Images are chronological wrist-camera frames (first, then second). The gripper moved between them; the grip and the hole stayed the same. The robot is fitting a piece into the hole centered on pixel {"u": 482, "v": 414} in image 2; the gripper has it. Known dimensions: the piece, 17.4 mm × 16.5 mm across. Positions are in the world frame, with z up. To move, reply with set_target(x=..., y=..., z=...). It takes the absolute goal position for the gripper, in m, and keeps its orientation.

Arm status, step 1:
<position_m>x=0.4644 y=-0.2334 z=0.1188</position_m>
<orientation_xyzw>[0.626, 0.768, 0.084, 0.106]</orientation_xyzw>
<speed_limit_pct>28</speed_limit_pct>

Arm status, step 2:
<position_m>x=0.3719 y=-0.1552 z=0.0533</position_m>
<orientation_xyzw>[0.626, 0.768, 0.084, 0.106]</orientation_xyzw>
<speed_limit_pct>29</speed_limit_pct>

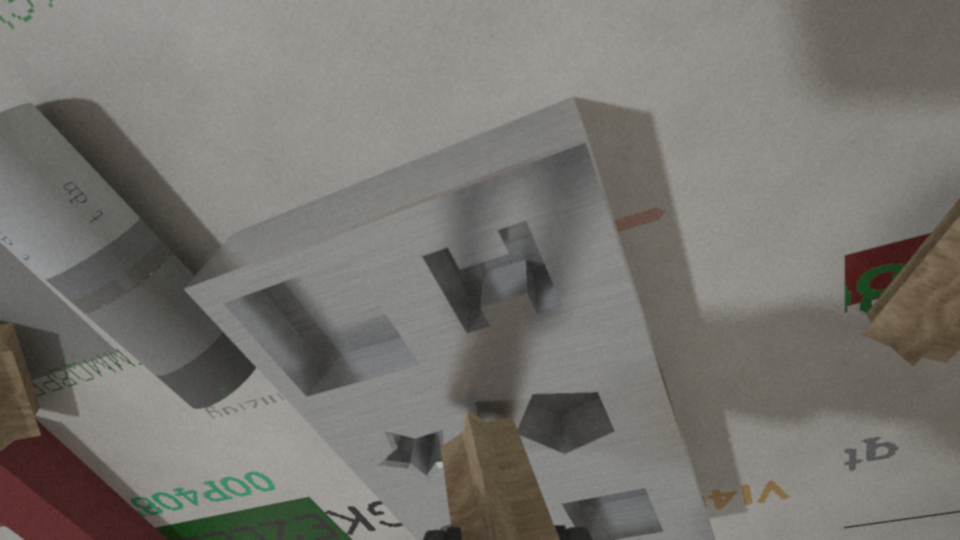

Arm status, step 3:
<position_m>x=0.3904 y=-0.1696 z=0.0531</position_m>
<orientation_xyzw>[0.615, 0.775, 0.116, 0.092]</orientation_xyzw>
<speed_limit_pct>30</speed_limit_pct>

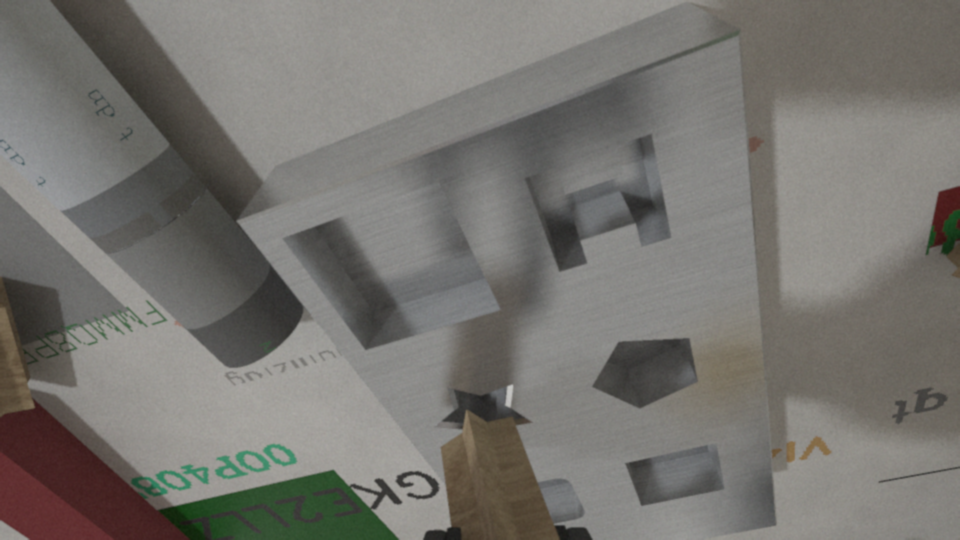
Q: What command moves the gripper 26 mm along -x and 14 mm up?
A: set_target(x=0.3644, y=-0.1696, z=0.0671)
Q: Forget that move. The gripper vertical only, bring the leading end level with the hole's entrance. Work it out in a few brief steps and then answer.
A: Now at x=0.3904 y=-0.1696 z=0.0531
Move by x=0.0000 y=0.0000 z=-0.0044
x: 0.3904 + 0.0000 = 0.3904
y: -0.1696 + 0.0000 = -0.1696
z: 0.0531 - 0.0044 = 0.0487
Answer: set_target(x=0.3904, y=-0.1696, z=0.0487)
